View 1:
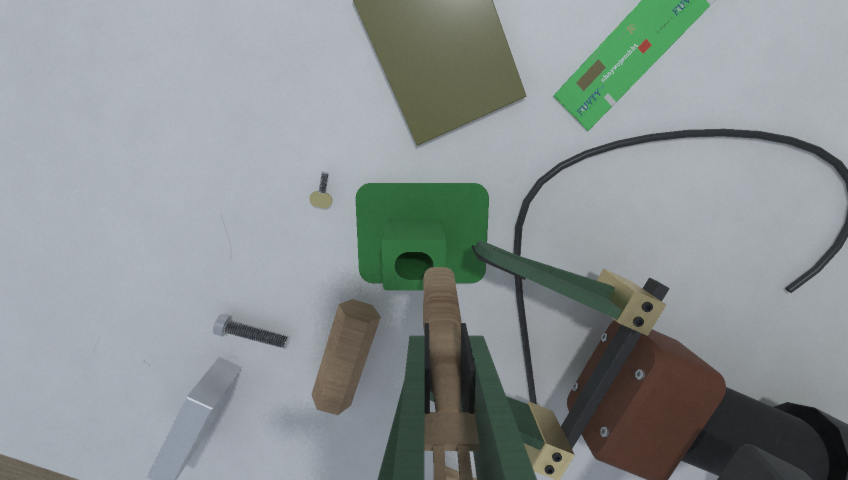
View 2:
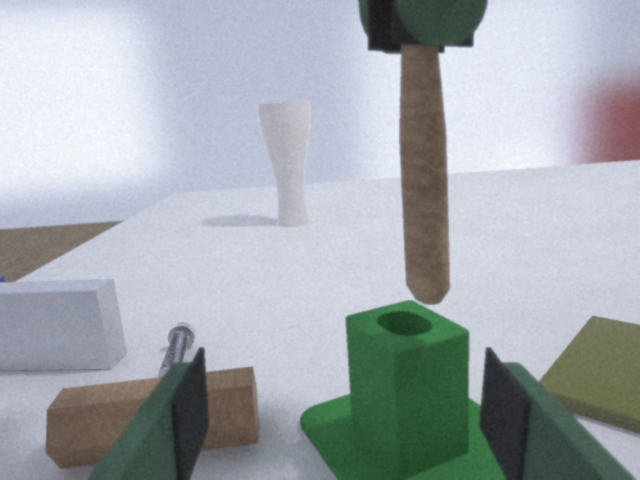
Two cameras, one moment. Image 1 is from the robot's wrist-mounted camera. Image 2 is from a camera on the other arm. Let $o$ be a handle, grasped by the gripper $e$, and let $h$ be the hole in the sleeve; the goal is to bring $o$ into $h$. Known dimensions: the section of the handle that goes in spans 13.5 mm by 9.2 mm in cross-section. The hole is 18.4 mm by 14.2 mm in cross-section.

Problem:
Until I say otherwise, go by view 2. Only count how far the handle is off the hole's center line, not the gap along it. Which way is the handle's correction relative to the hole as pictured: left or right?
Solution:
Left
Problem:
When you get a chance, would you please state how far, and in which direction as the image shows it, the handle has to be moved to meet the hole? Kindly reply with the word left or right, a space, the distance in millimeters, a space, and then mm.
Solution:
left 7 mm
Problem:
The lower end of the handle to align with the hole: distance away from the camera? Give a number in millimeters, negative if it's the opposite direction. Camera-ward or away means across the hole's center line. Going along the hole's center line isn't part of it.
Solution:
9
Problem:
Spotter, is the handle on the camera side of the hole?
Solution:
Yes
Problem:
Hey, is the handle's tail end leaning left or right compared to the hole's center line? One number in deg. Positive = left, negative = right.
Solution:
1
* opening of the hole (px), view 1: (414, 266)
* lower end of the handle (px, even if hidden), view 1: (438, 273)
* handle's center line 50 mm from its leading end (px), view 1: (442, 332)
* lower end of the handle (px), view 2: (428, 299)
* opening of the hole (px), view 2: (403, 322)
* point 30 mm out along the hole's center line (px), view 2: (400, 224)
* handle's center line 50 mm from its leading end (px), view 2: (421, 111)
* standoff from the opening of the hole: 11 mm
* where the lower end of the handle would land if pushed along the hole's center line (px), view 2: (428, 336)
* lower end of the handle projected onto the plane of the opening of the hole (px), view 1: (438, 264)
